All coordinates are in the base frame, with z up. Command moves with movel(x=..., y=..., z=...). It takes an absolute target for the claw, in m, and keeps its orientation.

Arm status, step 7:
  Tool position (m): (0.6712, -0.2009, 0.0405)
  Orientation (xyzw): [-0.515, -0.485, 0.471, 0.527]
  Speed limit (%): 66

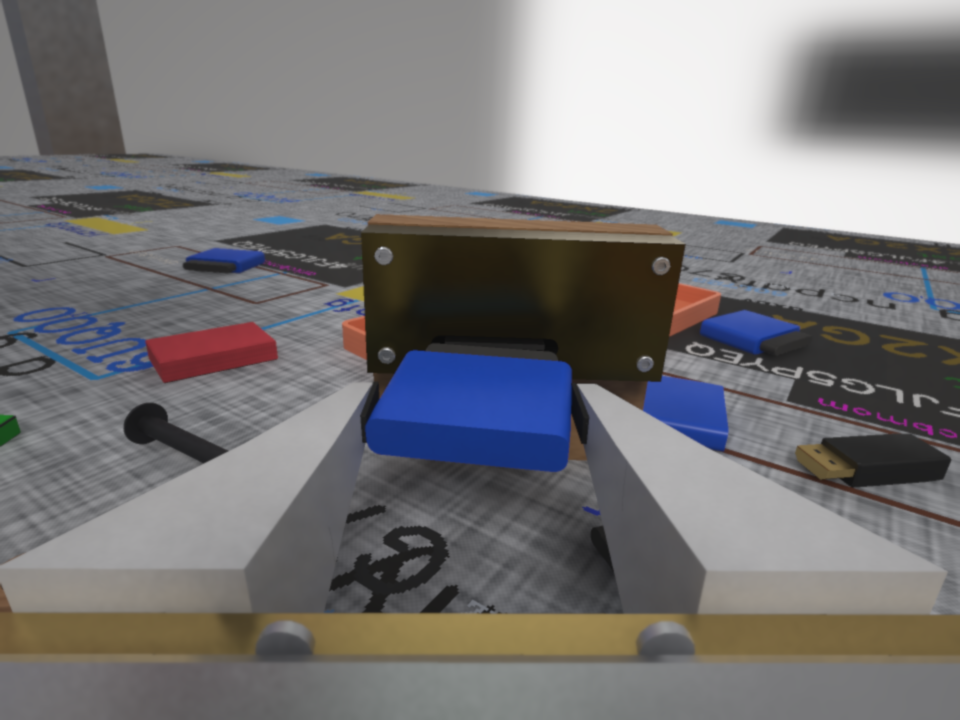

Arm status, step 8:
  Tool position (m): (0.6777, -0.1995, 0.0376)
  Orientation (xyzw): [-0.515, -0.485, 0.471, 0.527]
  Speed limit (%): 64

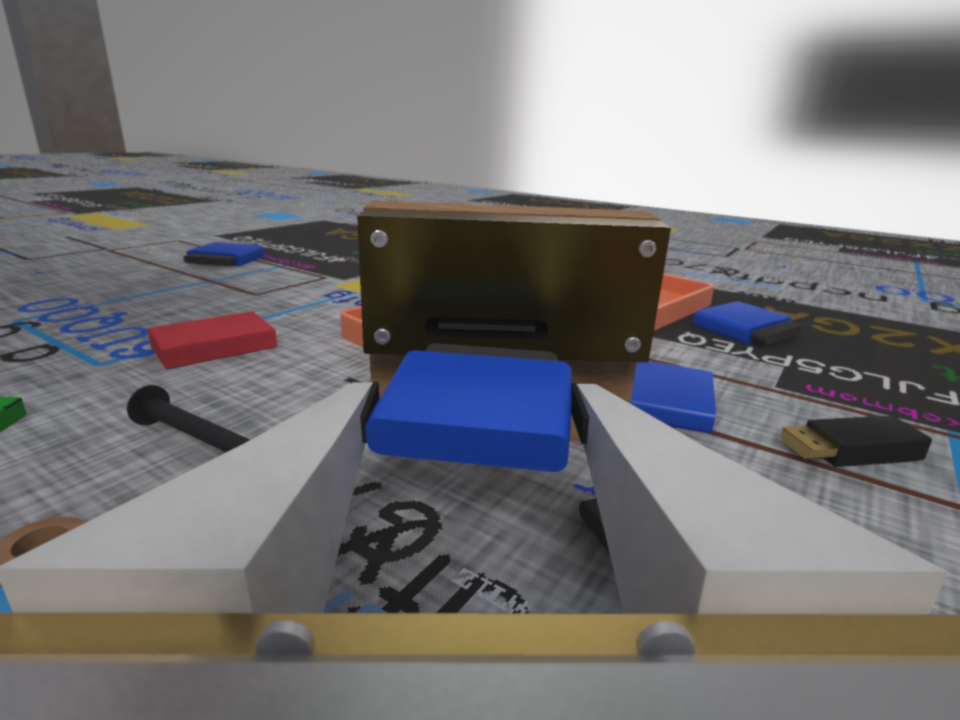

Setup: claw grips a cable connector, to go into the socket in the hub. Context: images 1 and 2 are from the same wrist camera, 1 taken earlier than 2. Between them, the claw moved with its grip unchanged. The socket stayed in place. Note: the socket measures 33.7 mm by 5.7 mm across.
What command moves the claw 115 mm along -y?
movel(x=0.6777, y=-0.3145, z=0.0376)
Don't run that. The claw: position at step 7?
(0.6712, -0.2009, 0.0405)
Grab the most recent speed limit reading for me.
64%
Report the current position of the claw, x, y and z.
(0.6777, -0.1995, 0.0376)
